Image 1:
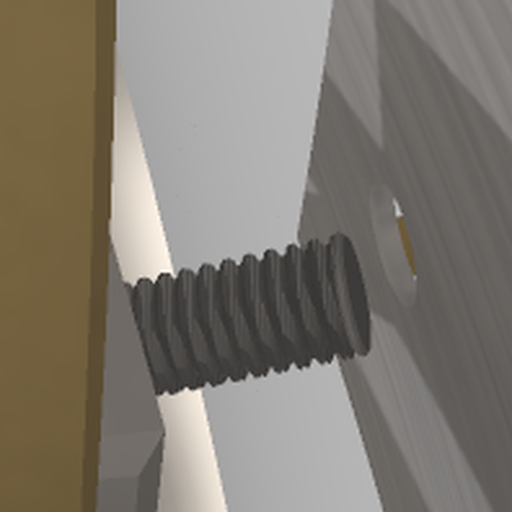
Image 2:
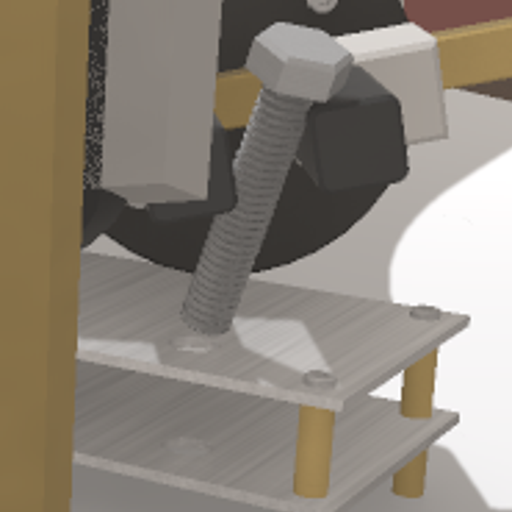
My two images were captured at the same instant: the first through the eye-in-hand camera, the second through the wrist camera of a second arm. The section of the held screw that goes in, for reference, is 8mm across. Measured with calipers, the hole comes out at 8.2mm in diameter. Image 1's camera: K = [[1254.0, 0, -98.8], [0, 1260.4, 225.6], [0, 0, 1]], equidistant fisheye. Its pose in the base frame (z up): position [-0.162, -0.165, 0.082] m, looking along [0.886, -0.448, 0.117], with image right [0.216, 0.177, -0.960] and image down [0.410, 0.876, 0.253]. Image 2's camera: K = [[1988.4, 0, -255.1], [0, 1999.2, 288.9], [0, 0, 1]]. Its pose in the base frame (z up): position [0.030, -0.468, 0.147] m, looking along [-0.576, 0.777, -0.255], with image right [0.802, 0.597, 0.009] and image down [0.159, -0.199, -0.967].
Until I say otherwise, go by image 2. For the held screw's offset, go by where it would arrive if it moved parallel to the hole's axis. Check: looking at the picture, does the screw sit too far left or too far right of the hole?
Too far right
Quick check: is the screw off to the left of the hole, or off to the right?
It's off to the right.
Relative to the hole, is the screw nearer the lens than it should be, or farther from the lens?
Farther
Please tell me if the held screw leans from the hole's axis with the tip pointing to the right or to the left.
left
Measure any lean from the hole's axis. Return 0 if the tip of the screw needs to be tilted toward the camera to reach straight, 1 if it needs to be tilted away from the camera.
0
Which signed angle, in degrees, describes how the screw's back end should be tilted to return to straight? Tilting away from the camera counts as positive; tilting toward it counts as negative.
+17°
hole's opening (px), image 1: [392, 243]
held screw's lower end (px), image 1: [357, 293]
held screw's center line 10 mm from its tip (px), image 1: [206, 326]
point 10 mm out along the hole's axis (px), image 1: [241, 285]
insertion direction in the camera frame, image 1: [0.96, -0.25, -0.12]
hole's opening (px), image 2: [194, 343]
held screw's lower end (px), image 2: [204, 321]
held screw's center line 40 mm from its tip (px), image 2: [287, 94]
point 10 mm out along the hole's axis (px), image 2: [198, 280]
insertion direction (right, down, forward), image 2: [-0.01, 0.97, 0.25]
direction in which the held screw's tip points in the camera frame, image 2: [-0.17, 0.81, 0.55]
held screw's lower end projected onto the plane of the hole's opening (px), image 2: [203, 340]
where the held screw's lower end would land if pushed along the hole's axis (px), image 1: [404, 280]
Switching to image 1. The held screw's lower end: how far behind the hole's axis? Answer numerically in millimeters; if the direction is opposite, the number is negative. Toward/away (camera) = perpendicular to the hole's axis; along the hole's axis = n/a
0
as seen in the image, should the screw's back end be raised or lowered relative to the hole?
it should be lowered.
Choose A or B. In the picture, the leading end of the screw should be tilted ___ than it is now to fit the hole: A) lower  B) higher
B
